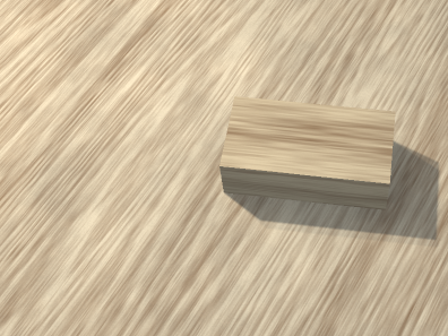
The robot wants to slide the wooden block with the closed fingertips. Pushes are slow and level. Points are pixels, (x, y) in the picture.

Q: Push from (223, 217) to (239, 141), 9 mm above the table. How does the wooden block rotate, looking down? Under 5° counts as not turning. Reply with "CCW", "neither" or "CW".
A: CW

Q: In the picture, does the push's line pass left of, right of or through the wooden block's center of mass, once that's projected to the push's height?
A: Left of it

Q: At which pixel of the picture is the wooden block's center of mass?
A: (309, 152)

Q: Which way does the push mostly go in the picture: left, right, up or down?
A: up
